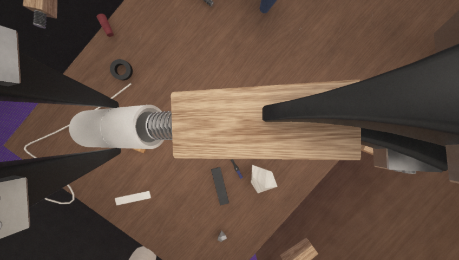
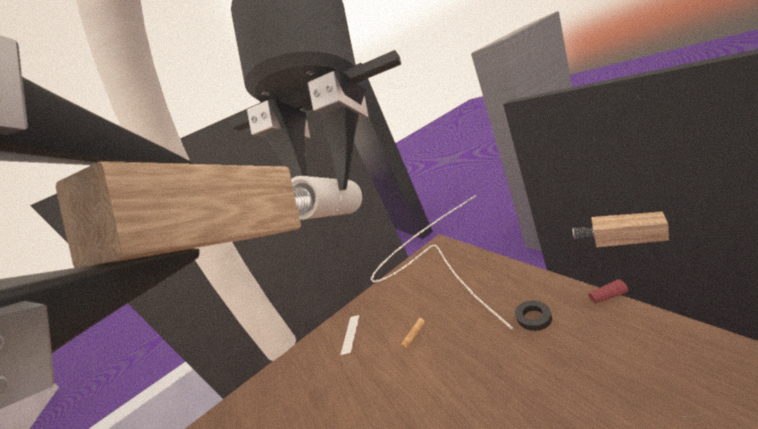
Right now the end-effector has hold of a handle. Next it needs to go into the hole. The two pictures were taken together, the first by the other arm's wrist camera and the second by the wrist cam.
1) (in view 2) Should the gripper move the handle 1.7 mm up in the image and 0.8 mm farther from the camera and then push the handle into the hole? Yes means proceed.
Yes. It's already straight, so go ahead.
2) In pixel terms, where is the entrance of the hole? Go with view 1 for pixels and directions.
(151, 126)
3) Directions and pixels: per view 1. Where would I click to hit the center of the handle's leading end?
(155, 125)
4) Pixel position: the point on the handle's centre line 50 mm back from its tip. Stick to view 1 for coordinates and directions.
(239, 123)
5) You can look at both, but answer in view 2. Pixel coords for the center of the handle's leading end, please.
(300, 200)
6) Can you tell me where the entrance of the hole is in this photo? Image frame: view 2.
(300, 197)
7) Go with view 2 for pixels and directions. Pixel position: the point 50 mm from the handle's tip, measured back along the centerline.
(224, 207)
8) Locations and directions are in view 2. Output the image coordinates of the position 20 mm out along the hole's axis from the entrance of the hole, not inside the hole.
(275, 198)
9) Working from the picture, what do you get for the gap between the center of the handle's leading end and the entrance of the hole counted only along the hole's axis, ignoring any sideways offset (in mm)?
0.9 mm
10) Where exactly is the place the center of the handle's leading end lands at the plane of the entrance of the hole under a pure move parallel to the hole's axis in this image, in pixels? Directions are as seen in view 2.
(301, 200)
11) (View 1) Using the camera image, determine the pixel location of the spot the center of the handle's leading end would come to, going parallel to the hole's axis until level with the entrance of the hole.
(154, 126)
